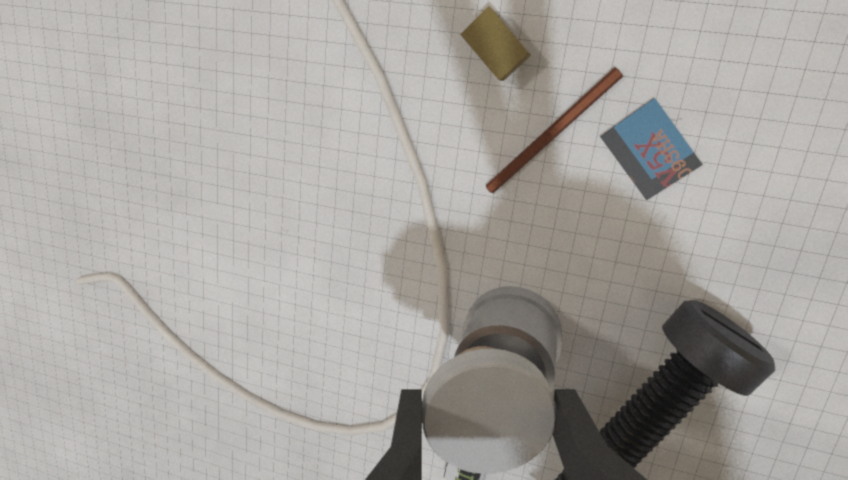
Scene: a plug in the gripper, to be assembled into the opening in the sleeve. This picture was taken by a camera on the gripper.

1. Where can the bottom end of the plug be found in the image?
(481, 375)
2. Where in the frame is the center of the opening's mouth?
(502, 372)
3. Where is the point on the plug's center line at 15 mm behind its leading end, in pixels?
(485, 398)
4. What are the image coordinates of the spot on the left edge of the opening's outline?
(462, 359)
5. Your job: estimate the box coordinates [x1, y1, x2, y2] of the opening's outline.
[461, 333, 545, 409]
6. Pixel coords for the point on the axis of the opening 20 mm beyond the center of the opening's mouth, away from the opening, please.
(495, 400)
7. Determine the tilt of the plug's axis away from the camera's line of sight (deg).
35
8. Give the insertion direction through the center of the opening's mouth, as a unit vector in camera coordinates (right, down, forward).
[0.27, -0.27, 0.93]
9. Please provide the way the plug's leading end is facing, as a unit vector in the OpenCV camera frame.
[0.00, -0.33, 0.94]
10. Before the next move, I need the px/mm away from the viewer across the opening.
2.2
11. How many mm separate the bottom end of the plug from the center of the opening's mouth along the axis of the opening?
4 mm
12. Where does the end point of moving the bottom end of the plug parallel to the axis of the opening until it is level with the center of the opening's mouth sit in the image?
(482, 370)
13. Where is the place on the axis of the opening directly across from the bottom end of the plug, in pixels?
(501, 376)
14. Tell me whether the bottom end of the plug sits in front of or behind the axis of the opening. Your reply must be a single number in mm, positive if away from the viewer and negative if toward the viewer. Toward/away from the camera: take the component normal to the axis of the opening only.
+2
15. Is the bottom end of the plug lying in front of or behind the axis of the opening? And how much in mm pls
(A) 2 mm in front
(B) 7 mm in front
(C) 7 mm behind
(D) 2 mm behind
D
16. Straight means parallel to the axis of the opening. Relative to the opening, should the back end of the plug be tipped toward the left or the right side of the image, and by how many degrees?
Toward the left side, 16 degrees
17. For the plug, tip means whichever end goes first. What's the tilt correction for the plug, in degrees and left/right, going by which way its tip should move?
16° right
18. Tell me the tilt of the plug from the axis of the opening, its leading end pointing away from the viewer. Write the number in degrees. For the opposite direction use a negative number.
0
